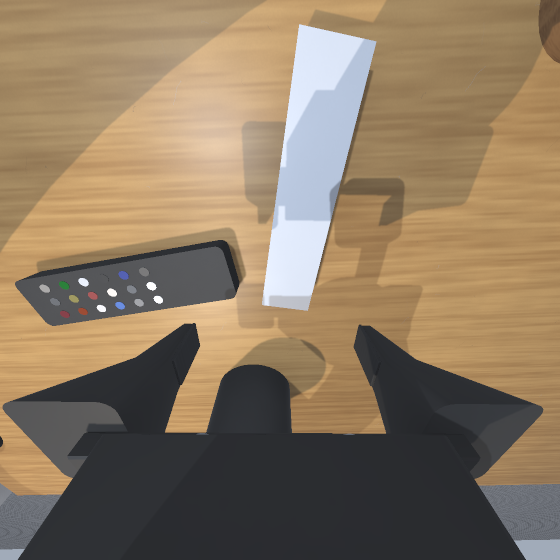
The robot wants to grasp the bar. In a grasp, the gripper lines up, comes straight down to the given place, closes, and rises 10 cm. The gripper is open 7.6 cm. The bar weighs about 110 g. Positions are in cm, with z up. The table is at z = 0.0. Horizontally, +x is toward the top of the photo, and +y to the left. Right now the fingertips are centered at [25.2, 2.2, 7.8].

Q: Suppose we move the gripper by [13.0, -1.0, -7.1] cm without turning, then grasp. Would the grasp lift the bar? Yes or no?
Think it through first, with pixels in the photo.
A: Open fingertips: [221, 38] and [371, 41]
Their height above the table: 0.7 cm
Way in: clear.
The fingers overlap it by 1.6 cm from their tips.
Width at the pads: 3.5 cm
Once gripped, the pads press on it head-on.
Weight: about 110 g
Center of mass: [302, 204], 7.4 cm horizontally from the middle of where it's gripped
The pads can hold that.
Answer: Yes

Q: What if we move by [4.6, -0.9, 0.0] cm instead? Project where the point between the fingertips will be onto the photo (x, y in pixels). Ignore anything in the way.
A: [299, 242]

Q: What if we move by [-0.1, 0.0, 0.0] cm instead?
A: [277, 336]

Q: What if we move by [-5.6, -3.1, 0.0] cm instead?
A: [328, 406]

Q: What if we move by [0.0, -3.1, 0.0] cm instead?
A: [341, 335]
